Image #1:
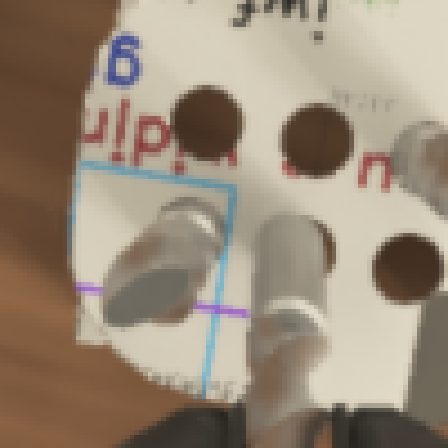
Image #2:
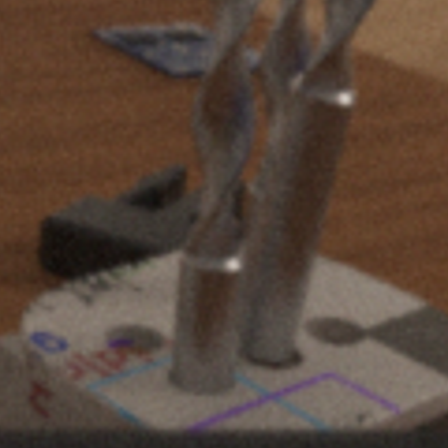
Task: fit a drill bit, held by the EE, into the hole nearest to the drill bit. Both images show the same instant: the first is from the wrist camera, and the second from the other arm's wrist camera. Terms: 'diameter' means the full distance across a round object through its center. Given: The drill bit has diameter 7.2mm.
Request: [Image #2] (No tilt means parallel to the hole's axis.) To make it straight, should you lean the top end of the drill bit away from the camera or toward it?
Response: away
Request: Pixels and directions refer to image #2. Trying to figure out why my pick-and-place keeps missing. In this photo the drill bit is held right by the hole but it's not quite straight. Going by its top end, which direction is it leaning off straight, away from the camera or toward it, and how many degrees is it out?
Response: Toward the camera, 5°
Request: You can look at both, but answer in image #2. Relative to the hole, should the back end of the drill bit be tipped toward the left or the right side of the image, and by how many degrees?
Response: Toward the left side, 8 degrees
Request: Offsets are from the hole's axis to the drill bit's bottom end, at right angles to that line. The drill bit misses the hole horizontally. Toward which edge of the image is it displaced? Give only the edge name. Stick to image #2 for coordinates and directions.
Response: left
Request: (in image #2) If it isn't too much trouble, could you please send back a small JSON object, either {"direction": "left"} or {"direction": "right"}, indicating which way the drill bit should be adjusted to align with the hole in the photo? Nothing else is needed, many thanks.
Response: {"direction": "right"}
